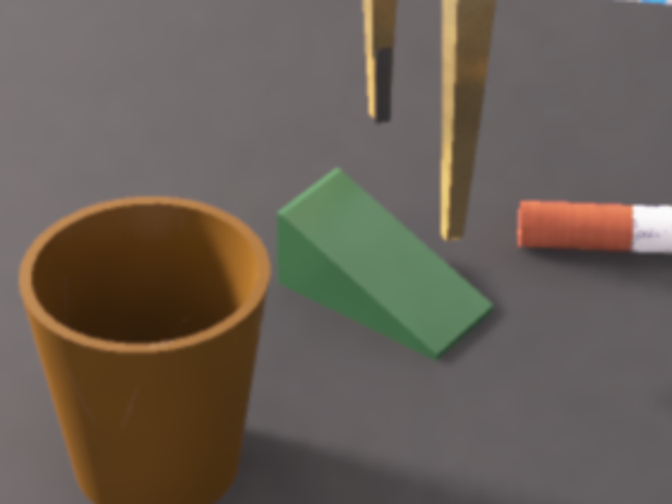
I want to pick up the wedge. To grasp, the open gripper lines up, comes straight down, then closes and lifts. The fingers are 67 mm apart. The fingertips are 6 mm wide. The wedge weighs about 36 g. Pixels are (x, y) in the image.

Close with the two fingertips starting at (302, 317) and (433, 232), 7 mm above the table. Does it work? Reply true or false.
true
